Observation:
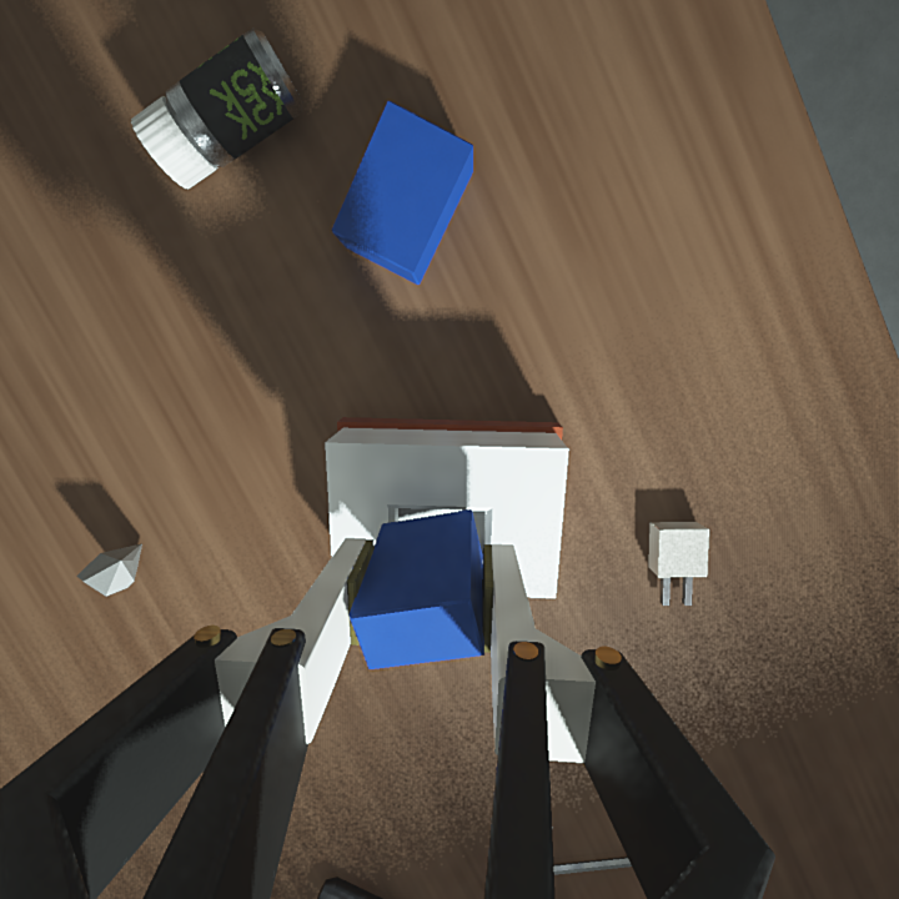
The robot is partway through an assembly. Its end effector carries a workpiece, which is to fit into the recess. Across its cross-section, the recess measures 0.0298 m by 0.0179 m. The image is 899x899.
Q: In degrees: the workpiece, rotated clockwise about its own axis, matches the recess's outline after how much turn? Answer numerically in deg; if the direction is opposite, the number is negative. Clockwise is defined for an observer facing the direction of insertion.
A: +13
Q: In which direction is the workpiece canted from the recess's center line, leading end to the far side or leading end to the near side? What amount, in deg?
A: 6° to the near side
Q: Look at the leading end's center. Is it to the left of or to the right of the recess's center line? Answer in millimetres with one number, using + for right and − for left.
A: -2
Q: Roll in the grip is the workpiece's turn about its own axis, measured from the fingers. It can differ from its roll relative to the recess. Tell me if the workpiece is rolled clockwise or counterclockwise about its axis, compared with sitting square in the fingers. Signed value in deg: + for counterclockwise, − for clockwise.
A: +13
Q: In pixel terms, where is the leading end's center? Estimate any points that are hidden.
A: (432, 538)
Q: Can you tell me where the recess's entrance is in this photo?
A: (439, 537)
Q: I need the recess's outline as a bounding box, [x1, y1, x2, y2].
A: [394, 510, 486, 563]
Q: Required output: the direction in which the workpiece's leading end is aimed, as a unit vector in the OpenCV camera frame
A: [0.05, -0.37, 0.93]
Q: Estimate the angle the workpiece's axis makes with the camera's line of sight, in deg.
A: 33
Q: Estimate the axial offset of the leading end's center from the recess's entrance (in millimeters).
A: 2
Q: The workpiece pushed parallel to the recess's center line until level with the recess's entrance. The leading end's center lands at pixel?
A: (433, 535)
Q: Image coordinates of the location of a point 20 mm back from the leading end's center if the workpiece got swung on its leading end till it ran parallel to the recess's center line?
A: (427, 570)
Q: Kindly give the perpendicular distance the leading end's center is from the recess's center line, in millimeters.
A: 2
